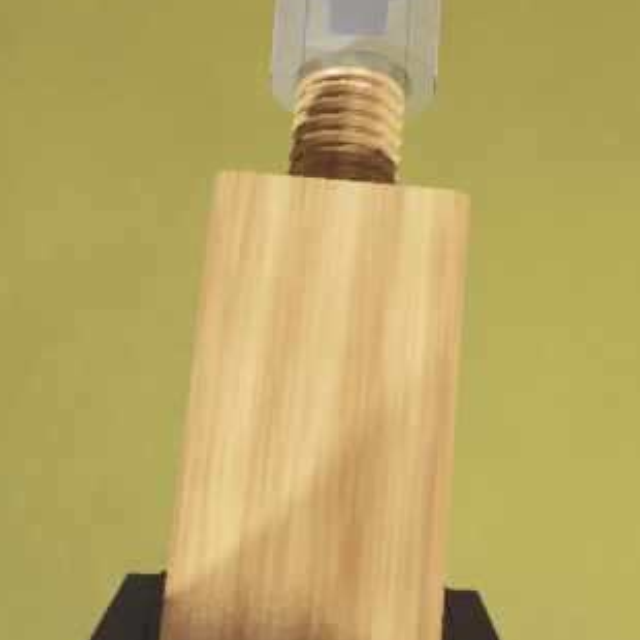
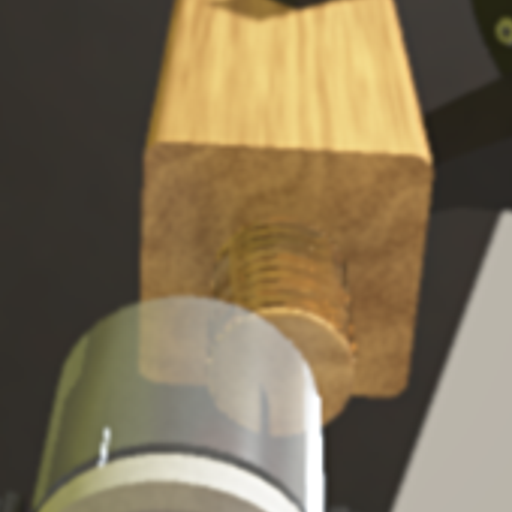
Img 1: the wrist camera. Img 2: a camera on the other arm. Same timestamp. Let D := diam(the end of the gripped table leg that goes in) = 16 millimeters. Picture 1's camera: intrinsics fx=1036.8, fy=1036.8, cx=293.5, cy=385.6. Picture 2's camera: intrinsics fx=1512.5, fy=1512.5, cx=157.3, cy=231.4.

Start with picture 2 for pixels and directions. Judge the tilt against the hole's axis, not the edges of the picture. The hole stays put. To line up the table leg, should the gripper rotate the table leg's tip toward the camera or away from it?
Rotate the tip 2° away from the camera.
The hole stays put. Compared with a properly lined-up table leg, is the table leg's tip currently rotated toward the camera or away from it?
The tip is rotated 2° toward the camera.
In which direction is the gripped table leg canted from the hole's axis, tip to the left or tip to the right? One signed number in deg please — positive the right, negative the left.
0
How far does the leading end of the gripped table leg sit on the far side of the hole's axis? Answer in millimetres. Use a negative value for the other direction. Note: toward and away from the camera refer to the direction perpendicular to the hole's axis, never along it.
+0.6
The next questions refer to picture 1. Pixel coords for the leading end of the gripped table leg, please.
[350, 93]
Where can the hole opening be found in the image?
[352, 86]
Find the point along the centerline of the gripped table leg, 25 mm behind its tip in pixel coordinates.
[335, 252]
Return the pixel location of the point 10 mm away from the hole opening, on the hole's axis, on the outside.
[349, 144]
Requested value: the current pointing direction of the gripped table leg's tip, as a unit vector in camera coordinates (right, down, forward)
[0.10, -0.96, 0.26]
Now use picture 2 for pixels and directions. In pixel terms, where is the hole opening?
[187, 407]
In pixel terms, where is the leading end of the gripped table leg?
[280, 376]
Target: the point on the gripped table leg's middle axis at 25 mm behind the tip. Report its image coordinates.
[279, 261]
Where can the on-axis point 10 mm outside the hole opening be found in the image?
[192, 351]
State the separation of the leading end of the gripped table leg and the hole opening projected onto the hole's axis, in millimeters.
7.0
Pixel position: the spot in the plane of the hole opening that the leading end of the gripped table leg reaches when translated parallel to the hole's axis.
[280, 416]
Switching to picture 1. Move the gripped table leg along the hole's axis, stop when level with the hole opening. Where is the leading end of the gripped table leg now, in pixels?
[353, 51]
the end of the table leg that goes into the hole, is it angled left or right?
right
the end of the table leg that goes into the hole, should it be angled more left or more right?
left
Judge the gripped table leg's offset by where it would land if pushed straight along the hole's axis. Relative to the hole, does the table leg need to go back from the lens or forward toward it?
Back from the lens, 9.4 mm.
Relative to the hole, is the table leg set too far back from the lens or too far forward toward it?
Too far forward toward the lens, 9.4 mm.
